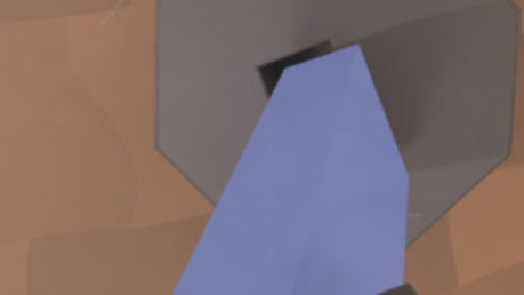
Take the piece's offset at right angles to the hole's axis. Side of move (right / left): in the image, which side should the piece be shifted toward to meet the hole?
Left
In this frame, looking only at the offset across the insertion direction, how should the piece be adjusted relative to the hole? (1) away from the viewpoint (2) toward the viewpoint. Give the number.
1
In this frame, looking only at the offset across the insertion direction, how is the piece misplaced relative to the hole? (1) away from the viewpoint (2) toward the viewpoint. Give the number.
2
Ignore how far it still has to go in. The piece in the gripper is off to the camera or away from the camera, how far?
To the camera, 1 mm.
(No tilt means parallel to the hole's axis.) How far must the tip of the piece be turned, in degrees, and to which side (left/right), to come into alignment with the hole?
9 degrees, left
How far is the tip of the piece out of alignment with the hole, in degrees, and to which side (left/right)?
9 degrees, right
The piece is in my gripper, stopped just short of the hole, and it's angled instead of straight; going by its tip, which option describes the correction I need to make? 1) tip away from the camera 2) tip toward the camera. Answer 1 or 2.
1
